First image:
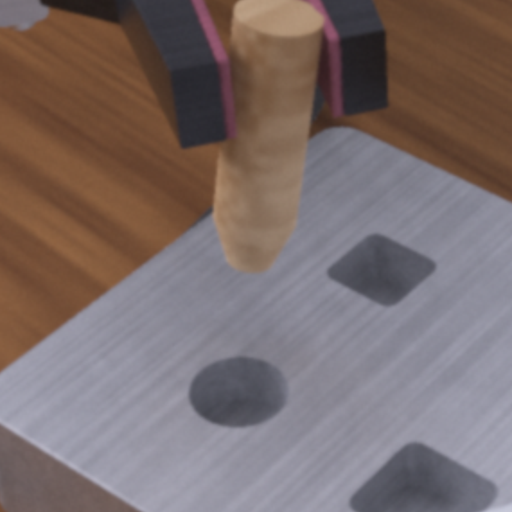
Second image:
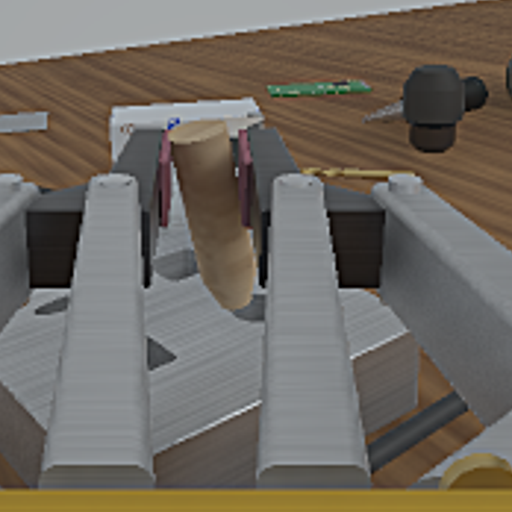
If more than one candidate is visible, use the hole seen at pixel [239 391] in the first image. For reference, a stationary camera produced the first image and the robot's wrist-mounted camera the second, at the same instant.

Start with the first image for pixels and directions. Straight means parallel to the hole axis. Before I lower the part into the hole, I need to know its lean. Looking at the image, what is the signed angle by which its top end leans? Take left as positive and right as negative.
-8°
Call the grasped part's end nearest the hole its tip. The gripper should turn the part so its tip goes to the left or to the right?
So the tip goes to the right.
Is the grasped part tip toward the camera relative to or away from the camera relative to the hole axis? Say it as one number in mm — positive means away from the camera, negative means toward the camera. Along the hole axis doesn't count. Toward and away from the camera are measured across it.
15.4
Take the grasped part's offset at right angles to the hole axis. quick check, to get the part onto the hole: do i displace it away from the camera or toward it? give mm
toward the camera, 15.4 mm
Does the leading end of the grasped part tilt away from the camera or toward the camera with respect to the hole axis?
Toward
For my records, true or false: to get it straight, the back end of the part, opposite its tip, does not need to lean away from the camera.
True
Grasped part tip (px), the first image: [249, 259]
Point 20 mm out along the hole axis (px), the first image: [232, 276]
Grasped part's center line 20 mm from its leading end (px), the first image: [265, 129]
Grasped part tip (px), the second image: [235, 300]
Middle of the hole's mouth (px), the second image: [259, 307]
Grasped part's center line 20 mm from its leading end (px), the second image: [214, 209]
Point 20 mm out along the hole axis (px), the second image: [256, 220]
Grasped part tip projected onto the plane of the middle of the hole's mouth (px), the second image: [236, 343]
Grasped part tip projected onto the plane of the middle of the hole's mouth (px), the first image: [252, 311]
